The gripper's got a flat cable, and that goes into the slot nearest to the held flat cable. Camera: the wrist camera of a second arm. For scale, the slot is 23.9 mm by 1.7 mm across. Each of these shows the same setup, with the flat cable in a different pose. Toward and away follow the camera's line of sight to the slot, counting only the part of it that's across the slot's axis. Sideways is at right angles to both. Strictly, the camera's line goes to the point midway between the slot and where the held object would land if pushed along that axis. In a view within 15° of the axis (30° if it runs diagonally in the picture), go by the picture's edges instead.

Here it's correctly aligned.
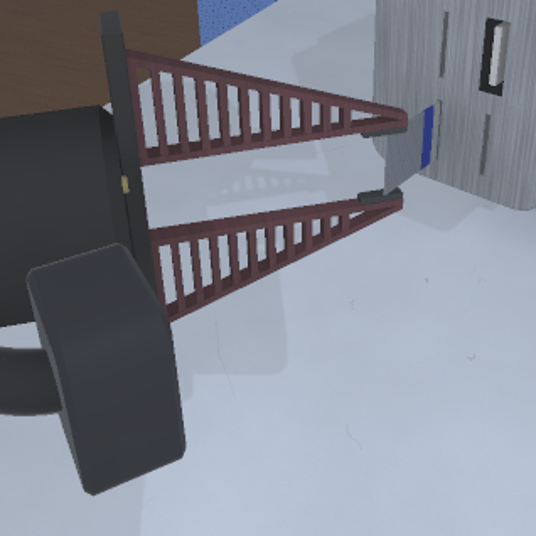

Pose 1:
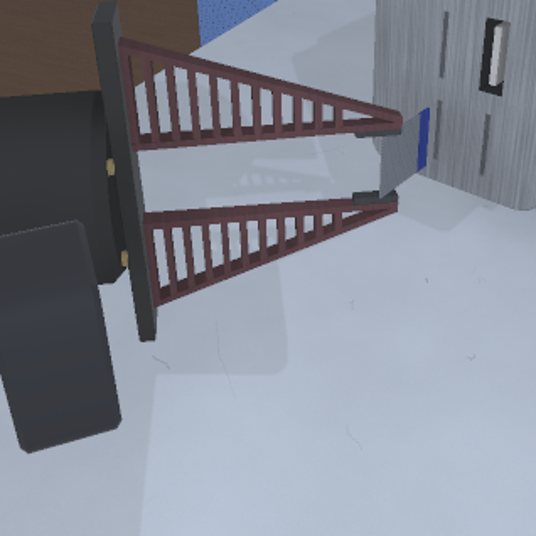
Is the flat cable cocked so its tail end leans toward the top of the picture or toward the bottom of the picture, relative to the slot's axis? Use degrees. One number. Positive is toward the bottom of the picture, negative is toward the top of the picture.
0.1

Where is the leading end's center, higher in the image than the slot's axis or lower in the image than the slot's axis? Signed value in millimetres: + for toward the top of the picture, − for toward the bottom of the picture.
0.1

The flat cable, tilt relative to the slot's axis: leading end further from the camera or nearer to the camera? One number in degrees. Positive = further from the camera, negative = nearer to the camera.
0.0

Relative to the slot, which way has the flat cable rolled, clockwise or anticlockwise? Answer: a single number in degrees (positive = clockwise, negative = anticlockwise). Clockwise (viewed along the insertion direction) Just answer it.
0.0

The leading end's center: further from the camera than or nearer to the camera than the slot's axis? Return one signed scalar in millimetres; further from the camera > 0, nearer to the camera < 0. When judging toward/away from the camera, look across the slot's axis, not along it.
0.1
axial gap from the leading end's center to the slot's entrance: 2.5 mm

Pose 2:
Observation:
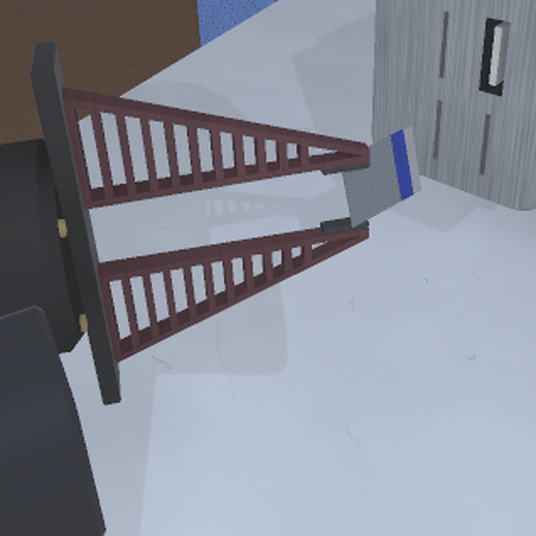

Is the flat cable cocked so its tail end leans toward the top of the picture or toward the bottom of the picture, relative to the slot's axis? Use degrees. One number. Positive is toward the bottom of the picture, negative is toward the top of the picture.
-5.7

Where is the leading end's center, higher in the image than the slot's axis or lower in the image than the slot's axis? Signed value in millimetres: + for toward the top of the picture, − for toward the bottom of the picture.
-3.6

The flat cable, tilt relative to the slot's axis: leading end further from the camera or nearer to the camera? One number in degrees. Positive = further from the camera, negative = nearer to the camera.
-6.6

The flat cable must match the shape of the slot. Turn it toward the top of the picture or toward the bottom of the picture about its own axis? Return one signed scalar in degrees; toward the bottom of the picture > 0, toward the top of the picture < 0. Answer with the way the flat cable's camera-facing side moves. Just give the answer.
14.0

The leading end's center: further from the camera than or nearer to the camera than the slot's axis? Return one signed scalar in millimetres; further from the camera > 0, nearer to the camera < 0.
-3.9
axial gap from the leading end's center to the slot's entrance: 22.6 mm

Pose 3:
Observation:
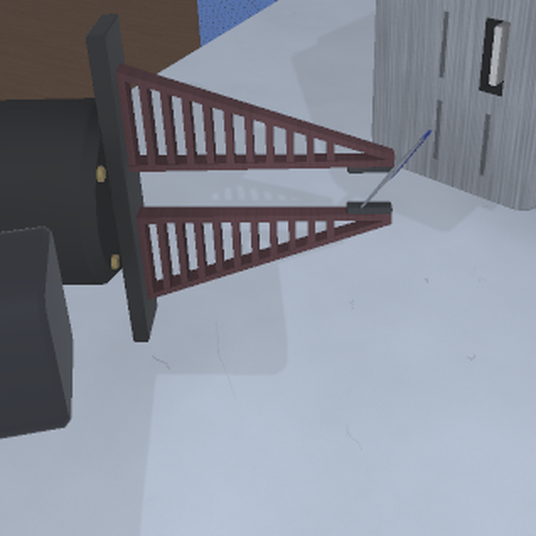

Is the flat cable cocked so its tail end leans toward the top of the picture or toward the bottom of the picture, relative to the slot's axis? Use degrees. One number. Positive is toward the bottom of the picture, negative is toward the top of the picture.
6.3

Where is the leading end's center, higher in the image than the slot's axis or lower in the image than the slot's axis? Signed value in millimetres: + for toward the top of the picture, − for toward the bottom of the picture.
-0.8

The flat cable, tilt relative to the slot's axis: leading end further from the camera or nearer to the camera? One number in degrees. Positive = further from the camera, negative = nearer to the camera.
6.1

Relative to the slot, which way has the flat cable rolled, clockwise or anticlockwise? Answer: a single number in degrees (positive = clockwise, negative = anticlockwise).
30.7

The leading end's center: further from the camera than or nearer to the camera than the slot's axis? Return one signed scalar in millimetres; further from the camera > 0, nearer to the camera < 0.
4.4
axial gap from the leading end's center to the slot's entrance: 8.7 mm
